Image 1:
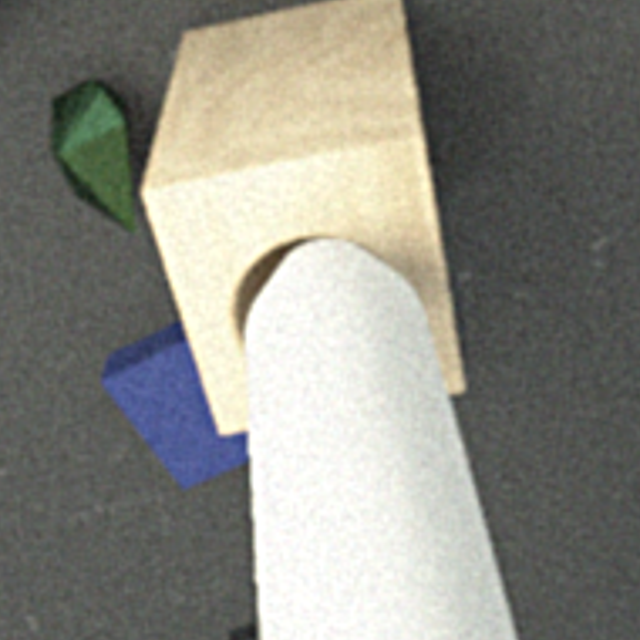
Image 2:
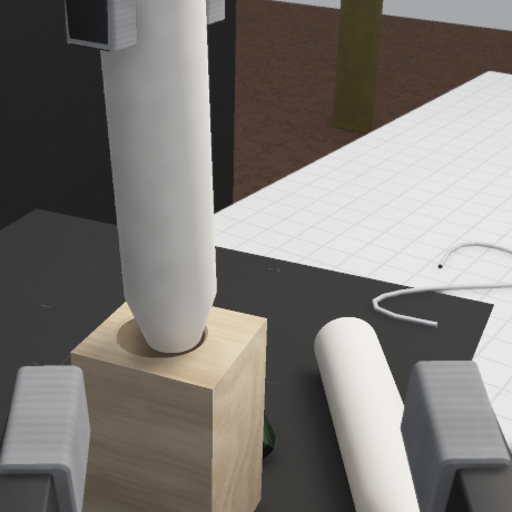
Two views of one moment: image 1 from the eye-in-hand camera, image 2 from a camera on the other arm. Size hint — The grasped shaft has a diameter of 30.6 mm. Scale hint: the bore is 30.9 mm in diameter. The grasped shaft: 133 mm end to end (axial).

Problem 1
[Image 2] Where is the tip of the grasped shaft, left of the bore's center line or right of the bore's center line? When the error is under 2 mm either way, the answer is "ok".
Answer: right

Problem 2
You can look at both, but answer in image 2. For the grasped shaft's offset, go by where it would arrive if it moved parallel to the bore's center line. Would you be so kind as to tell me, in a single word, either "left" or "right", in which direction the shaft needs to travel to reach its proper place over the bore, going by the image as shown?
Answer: left

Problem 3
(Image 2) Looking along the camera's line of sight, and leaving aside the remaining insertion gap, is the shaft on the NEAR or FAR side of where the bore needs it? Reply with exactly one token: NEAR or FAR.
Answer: NEAR

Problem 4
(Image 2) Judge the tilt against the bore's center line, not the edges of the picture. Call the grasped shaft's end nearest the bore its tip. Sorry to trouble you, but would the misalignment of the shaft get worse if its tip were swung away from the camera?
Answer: Yes

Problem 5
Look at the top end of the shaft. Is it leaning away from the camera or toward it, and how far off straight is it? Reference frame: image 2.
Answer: Toward the camera, 4 degrees
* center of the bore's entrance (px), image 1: (318, 316)
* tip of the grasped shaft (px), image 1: (328, 286)
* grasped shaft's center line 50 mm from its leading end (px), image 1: (354, 447)
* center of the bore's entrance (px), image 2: (160, 332)
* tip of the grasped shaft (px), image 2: (173, 336)
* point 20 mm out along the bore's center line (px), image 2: (159, 281)
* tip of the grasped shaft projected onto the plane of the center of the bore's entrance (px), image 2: (173, 341)
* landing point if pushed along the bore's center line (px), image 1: (328, 281)
